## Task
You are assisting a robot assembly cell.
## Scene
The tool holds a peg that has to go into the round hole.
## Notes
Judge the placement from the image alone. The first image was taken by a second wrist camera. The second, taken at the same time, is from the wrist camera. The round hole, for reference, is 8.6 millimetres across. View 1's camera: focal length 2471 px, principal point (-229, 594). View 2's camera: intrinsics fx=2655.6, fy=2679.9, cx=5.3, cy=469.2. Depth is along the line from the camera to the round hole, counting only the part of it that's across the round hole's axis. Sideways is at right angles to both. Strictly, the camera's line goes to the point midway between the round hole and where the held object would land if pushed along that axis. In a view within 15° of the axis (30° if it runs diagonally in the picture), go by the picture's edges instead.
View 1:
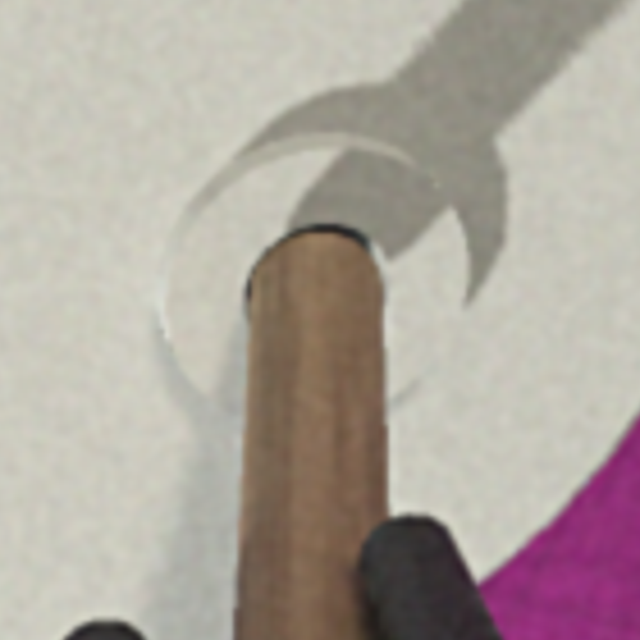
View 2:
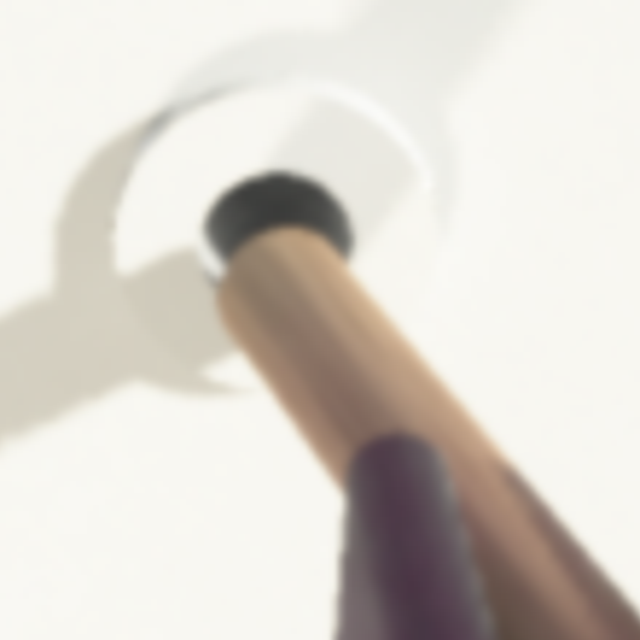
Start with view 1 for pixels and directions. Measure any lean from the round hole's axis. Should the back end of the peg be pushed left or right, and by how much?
Right, 15°
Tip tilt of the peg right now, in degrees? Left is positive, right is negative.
-15°
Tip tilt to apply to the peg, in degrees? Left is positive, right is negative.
+15°
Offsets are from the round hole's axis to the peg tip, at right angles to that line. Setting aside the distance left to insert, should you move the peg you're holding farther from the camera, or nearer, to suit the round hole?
Farther
